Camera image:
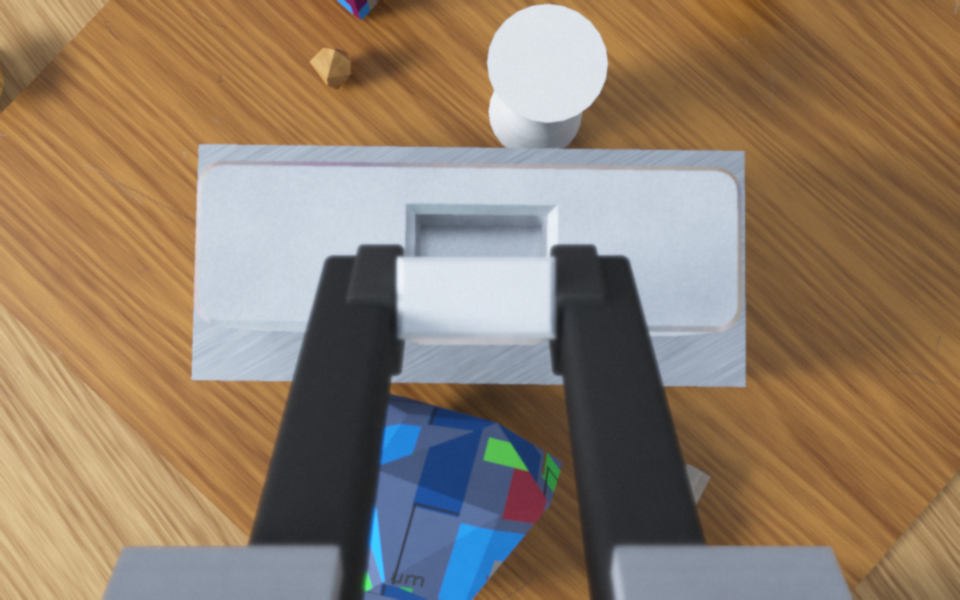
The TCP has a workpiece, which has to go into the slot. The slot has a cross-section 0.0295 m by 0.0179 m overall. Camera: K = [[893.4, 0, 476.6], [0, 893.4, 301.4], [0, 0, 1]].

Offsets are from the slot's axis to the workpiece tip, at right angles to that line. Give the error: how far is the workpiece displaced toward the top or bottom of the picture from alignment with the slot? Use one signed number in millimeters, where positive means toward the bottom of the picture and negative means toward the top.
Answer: +13.9 mm
